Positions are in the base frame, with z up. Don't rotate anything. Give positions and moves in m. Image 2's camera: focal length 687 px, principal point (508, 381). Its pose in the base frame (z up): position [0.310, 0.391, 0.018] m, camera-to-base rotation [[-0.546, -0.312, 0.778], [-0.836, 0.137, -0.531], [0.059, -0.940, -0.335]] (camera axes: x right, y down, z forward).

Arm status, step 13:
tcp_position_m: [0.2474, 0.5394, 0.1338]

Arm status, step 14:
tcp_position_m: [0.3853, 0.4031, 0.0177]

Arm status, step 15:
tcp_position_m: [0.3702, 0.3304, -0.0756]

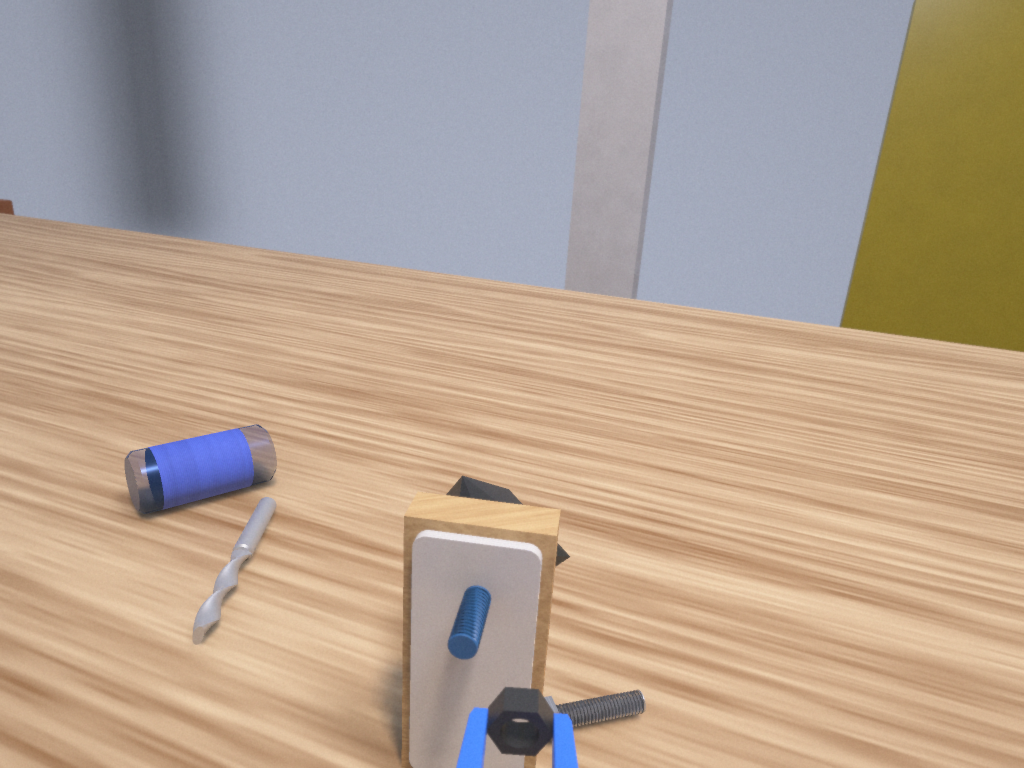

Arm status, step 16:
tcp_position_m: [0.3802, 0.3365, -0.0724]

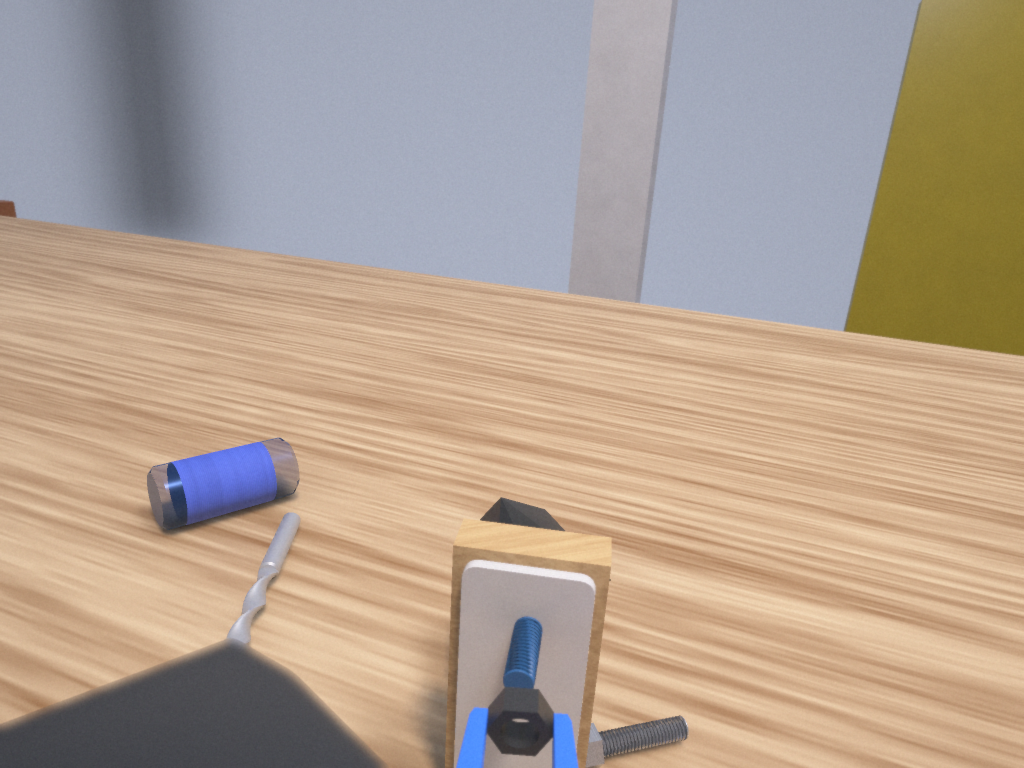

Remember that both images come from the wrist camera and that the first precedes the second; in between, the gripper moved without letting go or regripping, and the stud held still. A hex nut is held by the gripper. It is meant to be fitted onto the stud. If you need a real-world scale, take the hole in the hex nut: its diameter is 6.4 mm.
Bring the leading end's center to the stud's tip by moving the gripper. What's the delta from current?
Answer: [0.0071, -0.0045, -0.0028]
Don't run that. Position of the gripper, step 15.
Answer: [0.3702, 0.3304, -0.0756]
